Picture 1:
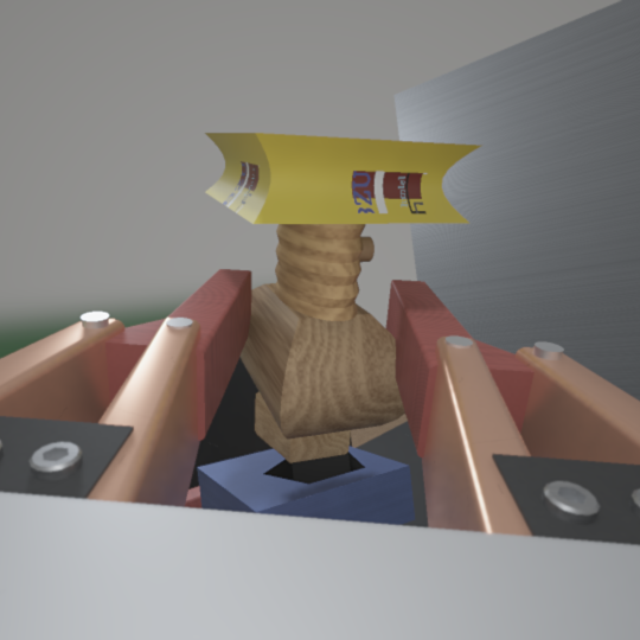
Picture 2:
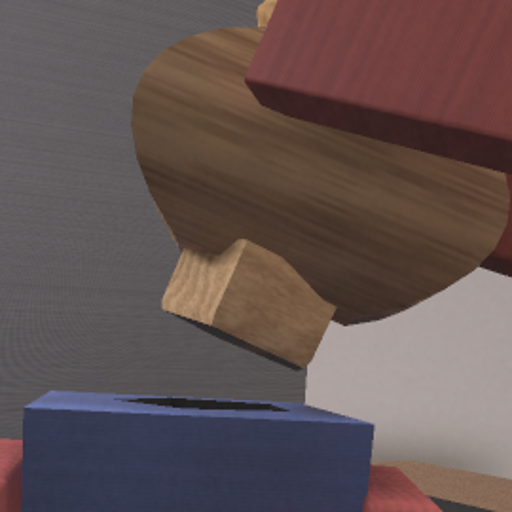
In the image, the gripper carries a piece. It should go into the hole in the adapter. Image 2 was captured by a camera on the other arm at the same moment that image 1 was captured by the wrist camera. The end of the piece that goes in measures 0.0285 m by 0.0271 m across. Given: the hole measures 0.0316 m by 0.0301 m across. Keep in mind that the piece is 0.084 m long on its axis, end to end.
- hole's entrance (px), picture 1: (315, 465)
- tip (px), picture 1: (304, 436)
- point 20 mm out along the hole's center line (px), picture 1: (308, 402)
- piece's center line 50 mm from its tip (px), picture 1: (314, 274)
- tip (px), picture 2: (238, 342)
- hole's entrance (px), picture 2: (205, 403)
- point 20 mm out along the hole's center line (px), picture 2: (213, 288)
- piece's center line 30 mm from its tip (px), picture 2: (315, 171)
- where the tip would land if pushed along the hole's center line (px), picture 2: (233, 406)
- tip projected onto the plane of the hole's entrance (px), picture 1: (308, 472)

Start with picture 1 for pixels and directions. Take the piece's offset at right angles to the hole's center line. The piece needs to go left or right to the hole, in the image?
Right

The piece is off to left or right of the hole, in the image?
Left

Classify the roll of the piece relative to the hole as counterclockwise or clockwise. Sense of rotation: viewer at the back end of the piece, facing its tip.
clockwise

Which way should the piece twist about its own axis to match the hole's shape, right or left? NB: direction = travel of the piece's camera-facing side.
right

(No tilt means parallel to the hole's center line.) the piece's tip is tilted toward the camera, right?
no

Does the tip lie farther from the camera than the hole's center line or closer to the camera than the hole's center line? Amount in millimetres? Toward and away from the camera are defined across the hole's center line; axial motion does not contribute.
closer, 6.1 mm

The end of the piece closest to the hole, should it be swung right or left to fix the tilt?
It should be swung right.

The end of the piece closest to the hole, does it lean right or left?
It leans left.
